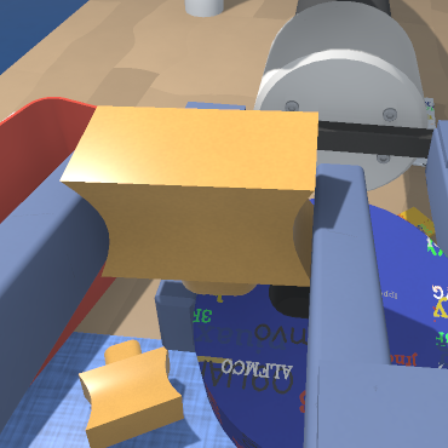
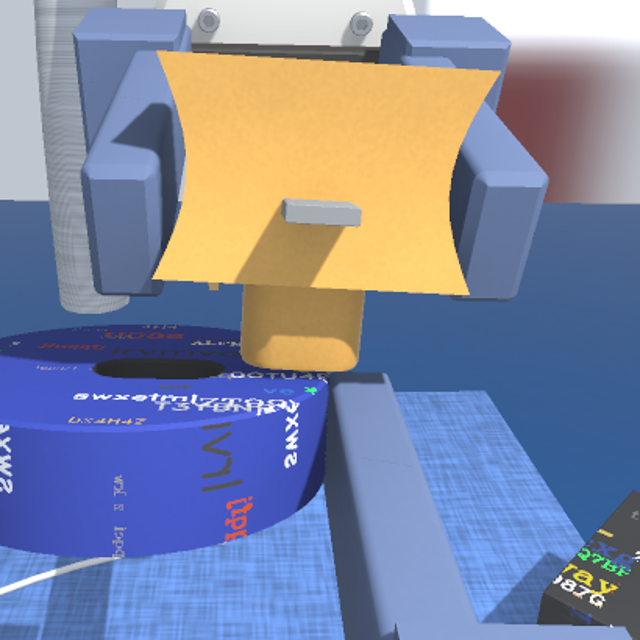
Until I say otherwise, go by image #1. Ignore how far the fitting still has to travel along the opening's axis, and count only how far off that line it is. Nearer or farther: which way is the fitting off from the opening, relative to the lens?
Farther
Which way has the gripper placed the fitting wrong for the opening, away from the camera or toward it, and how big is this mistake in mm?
Away from the camera, 4.3 mm.
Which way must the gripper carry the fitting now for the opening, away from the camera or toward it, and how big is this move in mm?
Toward the camera, 4.3 mm.
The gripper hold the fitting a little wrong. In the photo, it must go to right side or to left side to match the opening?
Right side
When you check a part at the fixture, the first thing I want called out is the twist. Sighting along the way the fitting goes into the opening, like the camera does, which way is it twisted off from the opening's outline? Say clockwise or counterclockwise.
counterclockwise
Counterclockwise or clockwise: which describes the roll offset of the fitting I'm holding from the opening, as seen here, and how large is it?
Counterclockwise, 2°.
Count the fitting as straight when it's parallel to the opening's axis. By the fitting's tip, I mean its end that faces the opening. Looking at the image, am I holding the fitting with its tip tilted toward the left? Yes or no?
No
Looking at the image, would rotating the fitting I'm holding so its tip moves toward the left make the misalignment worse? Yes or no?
No
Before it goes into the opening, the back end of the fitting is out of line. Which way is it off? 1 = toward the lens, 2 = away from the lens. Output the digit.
2
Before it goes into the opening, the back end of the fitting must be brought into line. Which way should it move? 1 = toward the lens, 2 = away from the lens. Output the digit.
1
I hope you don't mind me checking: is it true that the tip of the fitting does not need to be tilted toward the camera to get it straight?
Yes
